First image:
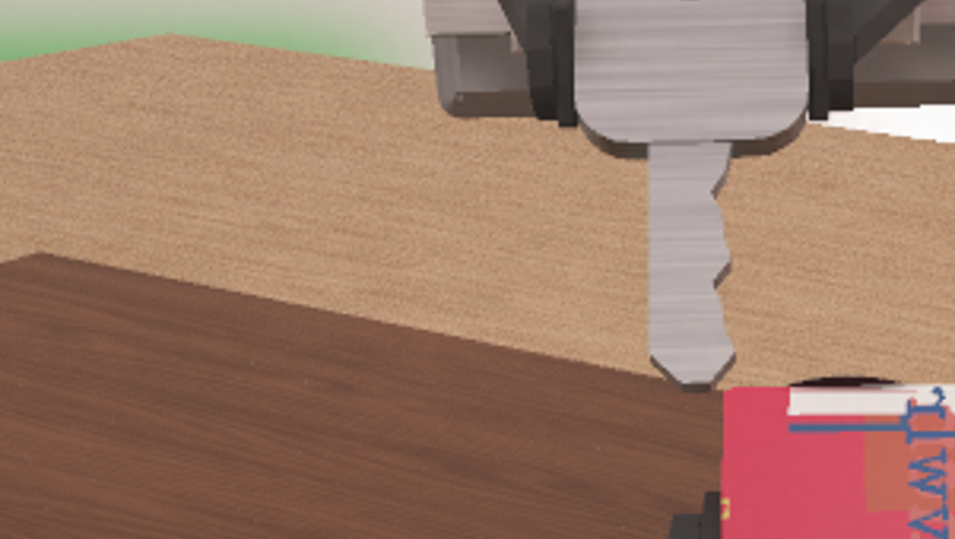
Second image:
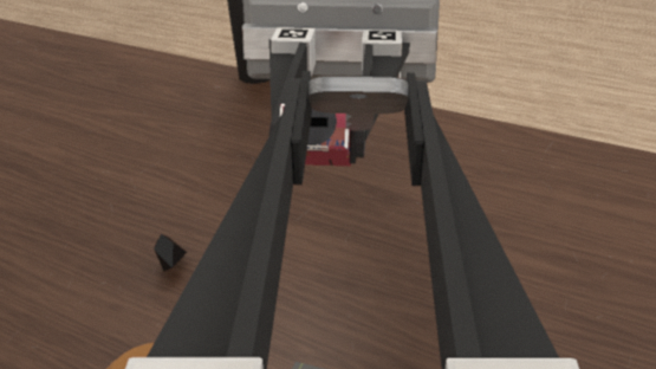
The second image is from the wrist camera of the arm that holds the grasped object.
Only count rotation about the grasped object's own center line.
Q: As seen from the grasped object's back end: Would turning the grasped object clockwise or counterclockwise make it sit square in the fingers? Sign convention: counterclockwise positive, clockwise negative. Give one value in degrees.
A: 0
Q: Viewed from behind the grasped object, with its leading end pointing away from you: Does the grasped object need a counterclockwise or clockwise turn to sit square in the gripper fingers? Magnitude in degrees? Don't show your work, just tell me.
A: 0°
